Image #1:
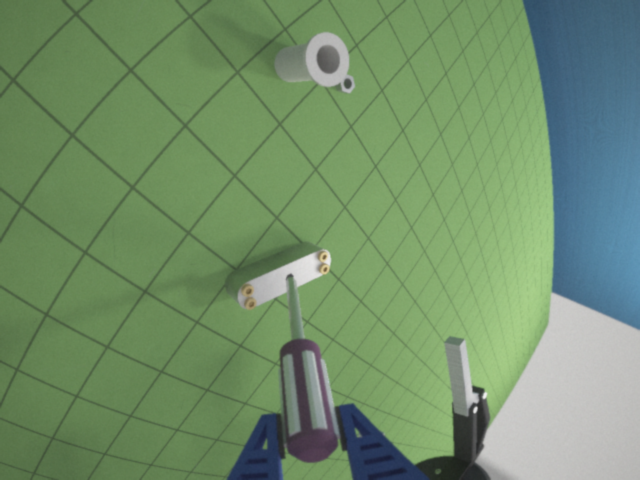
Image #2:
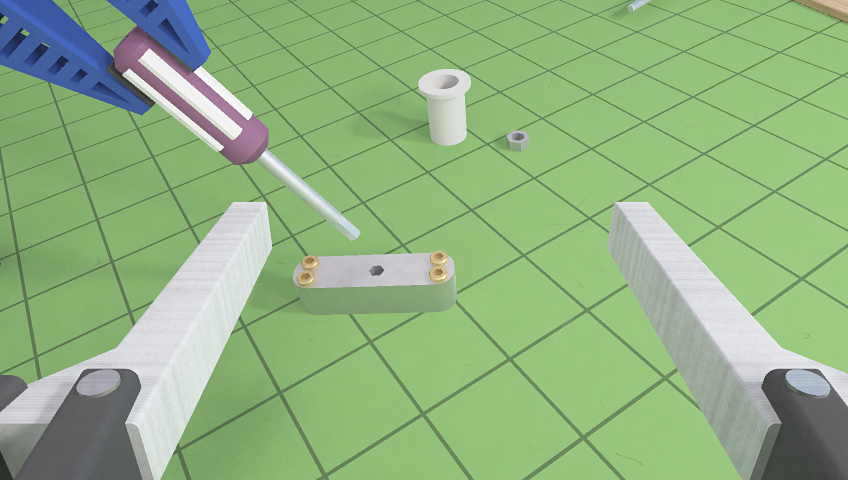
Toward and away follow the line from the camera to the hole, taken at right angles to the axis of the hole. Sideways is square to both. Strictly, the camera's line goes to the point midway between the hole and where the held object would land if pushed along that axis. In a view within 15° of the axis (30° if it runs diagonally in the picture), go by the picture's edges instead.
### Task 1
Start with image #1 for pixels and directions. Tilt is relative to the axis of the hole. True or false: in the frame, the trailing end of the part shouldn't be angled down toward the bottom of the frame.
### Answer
True

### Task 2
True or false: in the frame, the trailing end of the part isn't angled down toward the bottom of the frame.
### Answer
False

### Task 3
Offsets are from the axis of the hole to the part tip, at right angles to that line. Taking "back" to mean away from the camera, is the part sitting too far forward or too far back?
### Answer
too far forward

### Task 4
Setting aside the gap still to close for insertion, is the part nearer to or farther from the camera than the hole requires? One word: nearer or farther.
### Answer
nearer

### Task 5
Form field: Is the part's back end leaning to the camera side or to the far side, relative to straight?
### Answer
The back end leans 19° to the camera side.

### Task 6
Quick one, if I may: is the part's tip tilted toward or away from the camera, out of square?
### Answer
Away
